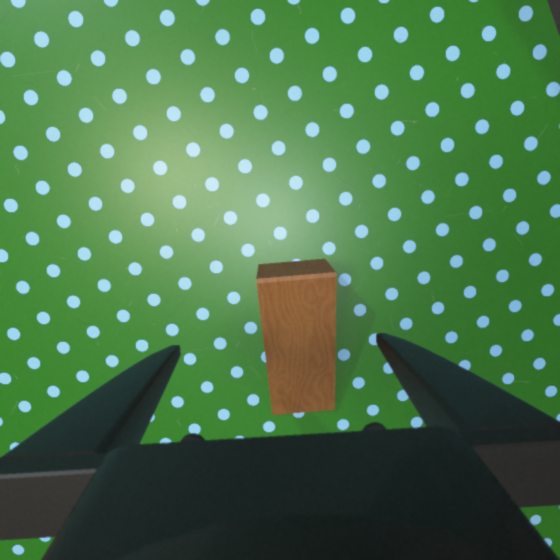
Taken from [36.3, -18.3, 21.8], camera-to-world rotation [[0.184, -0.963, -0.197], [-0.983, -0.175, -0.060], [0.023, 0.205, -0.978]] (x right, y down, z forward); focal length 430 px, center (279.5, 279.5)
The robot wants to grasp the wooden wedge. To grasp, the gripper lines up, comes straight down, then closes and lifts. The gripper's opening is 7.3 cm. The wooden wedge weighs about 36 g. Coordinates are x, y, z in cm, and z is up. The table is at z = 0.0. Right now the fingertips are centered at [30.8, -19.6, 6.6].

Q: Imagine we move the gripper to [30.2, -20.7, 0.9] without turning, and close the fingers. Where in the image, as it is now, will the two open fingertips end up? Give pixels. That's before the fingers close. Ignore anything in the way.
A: [222, 323] and [366, 315]

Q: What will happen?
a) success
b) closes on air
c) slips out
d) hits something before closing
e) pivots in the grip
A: a

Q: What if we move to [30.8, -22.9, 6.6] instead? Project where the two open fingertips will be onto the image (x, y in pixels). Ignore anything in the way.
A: [267, 364] and [460, 352]

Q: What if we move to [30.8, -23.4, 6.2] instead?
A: [278, 361] and [466, 350]

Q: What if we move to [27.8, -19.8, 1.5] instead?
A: [195, 369] and [340, 361]

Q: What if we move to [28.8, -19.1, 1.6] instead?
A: [184, 349] and [331, 340]

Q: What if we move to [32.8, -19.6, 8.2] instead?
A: [178, 311] and [401, 299]

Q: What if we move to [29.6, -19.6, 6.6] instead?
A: [175, 380] and [368, 368]

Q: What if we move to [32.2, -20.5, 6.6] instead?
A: [210, 319] and [408, 307]
